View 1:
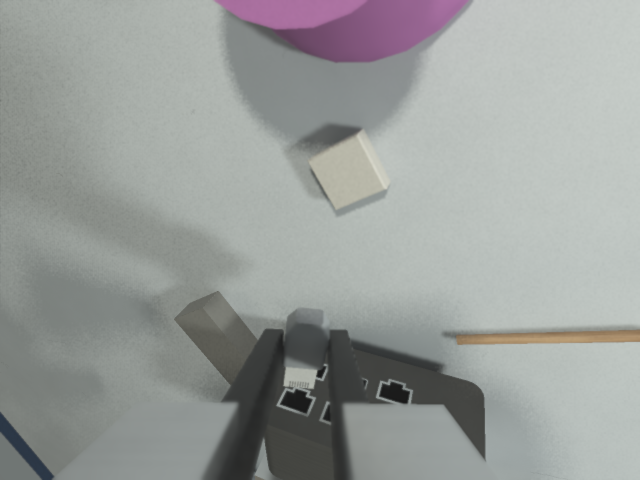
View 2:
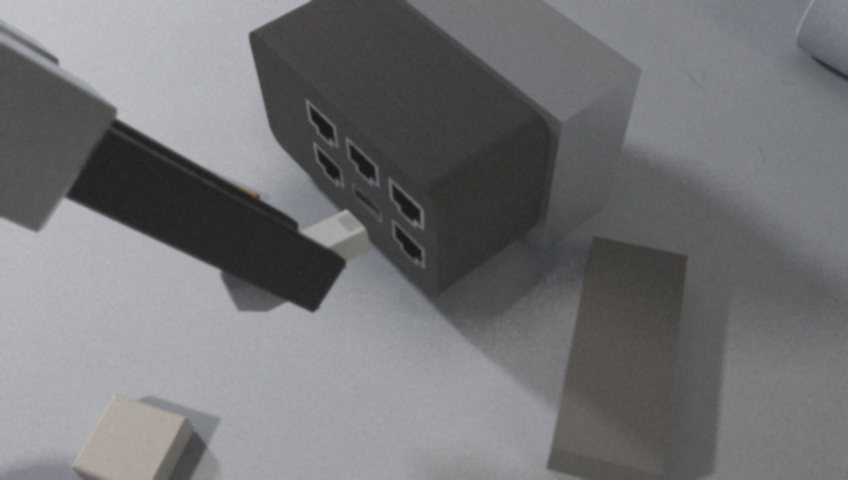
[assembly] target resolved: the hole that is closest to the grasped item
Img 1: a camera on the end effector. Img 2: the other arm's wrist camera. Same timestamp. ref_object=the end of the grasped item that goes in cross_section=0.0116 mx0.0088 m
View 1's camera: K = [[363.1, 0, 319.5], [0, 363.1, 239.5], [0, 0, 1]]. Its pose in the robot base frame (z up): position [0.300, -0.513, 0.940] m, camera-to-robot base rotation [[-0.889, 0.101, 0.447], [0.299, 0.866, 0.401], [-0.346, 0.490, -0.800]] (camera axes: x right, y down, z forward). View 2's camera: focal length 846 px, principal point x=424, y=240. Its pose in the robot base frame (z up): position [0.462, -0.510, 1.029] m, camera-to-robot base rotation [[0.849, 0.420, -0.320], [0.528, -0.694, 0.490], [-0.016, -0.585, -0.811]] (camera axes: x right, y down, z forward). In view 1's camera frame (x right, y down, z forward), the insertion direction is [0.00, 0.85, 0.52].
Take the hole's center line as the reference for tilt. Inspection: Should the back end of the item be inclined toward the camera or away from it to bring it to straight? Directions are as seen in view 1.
The back end should be inclined 4° away from the camera.
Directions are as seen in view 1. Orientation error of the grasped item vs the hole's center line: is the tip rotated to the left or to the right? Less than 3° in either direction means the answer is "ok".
Left
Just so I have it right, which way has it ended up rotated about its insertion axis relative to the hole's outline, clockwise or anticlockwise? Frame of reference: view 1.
Anticlockwise
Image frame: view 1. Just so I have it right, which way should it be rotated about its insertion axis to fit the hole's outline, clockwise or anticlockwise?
Clockwise
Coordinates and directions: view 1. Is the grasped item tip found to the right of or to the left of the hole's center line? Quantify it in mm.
Right, 1.5 mm
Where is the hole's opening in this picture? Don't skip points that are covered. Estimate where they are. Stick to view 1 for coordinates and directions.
x=296, y=401
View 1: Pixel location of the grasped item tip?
x=298, y=380
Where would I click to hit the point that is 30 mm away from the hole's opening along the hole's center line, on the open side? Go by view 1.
x=293, y=352
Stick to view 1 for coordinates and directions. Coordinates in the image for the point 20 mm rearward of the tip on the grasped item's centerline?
x=304, y=347
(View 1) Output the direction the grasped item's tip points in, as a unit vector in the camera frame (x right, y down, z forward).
[-0.14, 0.82, 0.56]
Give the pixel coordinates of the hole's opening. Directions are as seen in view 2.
x=406, y=204
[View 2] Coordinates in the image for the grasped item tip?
x=359, y=229
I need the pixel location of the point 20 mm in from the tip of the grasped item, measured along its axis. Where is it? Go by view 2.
x=289, y=263
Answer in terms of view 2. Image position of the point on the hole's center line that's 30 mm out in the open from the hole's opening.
x=312, y=265
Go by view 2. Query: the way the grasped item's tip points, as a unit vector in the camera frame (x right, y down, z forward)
[0.86, -0.43, 0.29]
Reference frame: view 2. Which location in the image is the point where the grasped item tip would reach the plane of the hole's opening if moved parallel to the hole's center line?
x=402, y=201
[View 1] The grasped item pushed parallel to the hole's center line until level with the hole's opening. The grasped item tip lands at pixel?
x=299, y=402
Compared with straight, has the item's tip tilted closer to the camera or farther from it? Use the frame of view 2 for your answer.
Closer to the camera.
